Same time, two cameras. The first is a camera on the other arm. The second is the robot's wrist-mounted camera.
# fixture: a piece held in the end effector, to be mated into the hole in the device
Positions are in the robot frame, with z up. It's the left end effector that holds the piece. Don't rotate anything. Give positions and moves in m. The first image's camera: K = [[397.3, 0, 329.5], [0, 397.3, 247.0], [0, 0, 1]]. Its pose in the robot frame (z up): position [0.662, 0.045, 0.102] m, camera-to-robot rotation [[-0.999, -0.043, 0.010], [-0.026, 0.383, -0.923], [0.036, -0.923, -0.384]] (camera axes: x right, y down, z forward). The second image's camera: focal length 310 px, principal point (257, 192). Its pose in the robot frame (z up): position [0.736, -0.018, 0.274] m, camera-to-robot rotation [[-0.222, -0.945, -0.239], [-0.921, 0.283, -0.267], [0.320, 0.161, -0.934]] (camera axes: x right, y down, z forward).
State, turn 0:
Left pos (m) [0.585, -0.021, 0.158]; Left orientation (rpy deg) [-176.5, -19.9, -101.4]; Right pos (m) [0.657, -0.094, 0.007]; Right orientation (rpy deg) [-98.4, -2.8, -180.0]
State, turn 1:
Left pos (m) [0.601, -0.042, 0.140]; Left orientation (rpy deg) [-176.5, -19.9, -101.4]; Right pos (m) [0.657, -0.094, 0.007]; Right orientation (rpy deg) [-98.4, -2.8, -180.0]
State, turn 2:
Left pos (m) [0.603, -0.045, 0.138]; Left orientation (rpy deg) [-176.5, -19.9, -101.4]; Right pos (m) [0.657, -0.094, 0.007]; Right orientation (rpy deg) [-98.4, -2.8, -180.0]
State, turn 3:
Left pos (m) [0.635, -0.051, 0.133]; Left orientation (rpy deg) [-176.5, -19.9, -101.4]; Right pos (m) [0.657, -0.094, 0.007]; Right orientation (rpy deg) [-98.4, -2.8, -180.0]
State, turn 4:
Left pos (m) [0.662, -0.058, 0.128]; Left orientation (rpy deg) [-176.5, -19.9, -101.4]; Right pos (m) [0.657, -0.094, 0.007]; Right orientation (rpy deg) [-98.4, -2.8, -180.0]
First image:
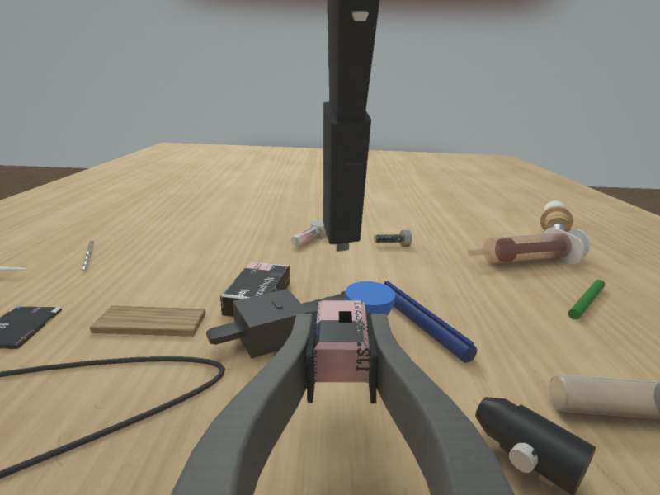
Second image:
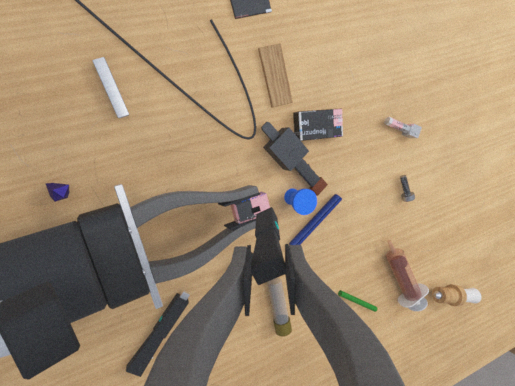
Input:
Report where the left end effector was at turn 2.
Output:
[0.603, -0.045, 0.138]

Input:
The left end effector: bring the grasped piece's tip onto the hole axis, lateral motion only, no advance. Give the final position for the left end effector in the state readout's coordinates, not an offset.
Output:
[0.660, -0.058, 0.128]

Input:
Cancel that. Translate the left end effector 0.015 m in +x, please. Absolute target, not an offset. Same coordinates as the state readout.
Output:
[0.677, -0.058, 0.128]
